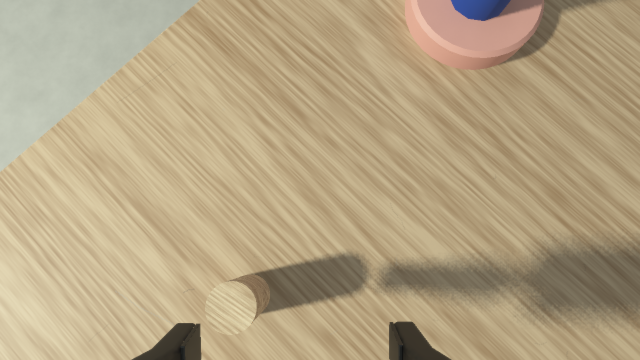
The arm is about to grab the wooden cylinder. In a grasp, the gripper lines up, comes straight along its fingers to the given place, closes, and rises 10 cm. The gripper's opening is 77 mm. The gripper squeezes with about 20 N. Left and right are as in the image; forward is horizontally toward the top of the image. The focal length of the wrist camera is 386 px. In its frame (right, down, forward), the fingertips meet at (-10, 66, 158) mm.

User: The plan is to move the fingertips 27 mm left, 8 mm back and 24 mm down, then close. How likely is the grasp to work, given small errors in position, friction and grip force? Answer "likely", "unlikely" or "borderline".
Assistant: unlikely

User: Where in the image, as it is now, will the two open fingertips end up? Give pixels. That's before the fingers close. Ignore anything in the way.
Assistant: (158, 346) and (323, 345)

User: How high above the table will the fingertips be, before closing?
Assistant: 59 mm

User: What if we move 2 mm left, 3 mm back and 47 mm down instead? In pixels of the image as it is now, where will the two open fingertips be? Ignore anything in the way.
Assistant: (223, 325) and (368, 324)

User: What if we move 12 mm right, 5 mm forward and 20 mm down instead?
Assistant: (241, 320) and (407, 319)
